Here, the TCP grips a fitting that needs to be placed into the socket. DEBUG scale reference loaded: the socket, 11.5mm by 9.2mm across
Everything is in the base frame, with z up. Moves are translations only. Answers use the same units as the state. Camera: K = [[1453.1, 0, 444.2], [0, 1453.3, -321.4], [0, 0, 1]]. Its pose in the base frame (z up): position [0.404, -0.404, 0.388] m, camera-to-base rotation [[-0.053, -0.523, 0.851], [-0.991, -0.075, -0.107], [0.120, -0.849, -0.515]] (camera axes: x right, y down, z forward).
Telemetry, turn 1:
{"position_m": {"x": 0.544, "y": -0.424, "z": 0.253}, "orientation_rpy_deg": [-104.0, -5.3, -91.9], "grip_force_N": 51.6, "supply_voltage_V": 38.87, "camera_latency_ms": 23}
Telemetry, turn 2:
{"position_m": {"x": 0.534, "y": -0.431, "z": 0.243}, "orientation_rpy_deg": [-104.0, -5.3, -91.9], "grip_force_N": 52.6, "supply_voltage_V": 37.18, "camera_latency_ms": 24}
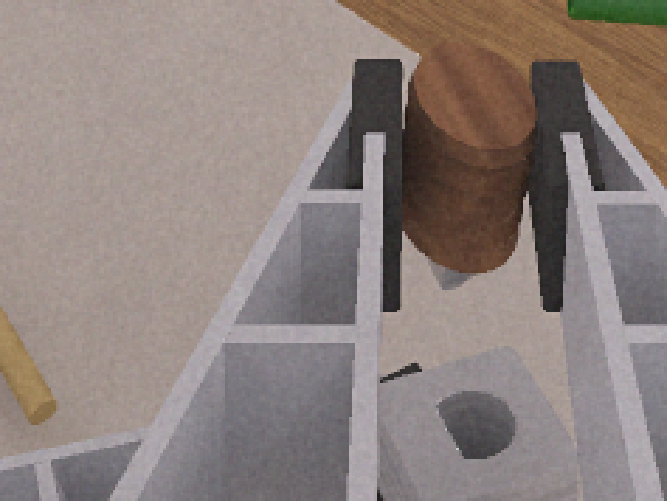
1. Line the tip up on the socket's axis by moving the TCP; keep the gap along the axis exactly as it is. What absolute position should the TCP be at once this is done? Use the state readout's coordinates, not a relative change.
{"x": 0.526, "y": -0.434, "z": 0.245}

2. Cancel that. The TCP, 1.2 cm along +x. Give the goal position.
{"x": 0.546, "y": -0.431, "z": 0.243}
